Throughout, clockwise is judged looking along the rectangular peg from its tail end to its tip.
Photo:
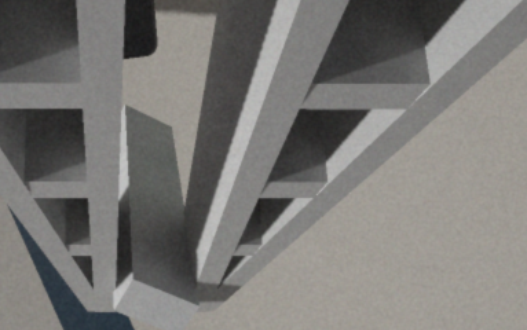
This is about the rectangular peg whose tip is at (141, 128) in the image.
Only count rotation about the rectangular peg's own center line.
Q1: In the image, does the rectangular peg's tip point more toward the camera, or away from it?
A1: Away

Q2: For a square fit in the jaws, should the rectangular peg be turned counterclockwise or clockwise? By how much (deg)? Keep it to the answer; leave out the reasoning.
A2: 26° counterclockwise
